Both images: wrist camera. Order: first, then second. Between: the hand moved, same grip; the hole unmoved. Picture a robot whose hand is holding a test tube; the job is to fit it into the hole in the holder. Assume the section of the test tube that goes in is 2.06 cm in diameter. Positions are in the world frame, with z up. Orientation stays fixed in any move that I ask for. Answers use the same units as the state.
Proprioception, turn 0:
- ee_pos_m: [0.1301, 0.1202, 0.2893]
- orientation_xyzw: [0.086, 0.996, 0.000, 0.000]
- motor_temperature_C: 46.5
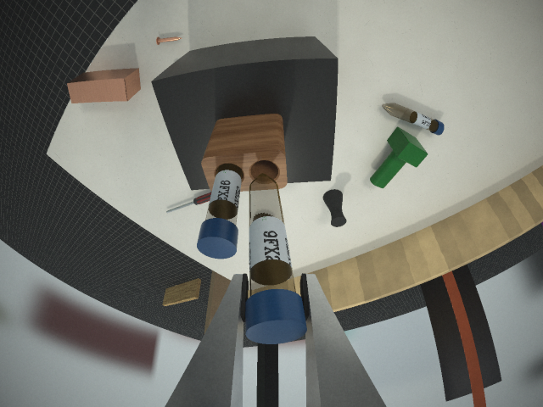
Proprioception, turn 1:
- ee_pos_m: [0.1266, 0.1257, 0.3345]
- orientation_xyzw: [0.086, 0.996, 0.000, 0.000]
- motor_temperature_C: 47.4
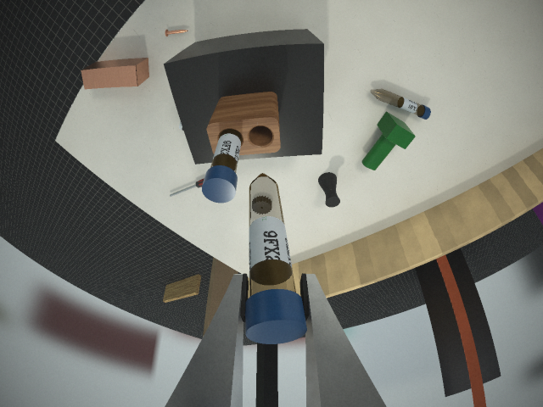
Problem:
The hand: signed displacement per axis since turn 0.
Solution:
[-0.0035, 0.0055, 0.0452]
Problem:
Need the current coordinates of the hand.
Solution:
[0.1266, 0.1257, 0.3345]
